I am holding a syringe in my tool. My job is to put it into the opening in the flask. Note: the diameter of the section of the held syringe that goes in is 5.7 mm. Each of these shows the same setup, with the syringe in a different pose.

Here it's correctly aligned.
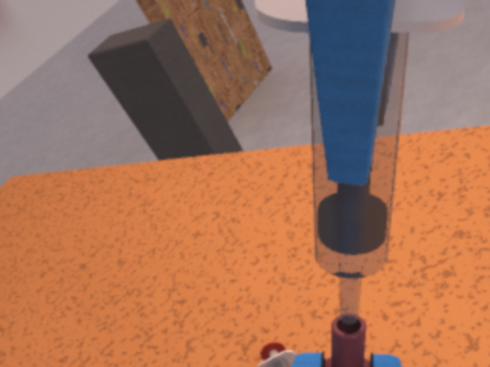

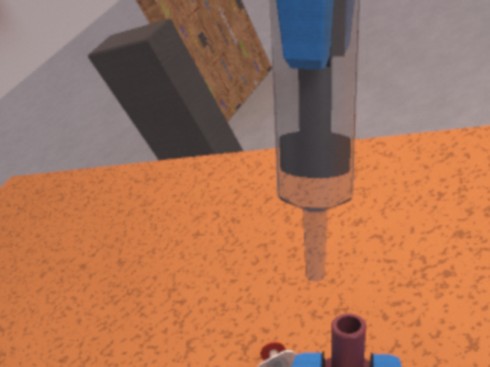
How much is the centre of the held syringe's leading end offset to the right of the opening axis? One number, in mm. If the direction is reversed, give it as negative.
-8.4
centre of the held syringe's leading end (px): [315, 277]
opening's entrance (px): [348, 324]
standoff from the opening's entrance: 14.0 mm

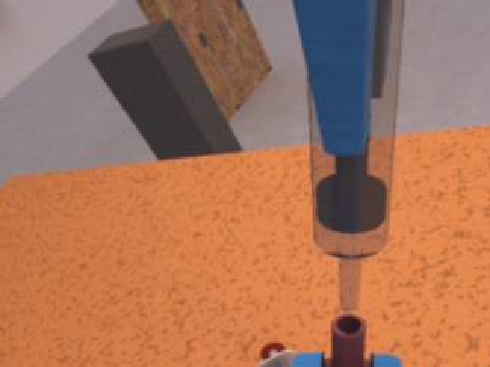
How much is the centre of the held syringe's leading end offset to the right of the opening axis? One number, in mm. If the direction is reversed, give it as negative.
0.0
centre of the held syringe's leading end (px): [349, 305]
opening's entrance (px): [348, 324]
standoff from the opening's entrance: 6.4 mm
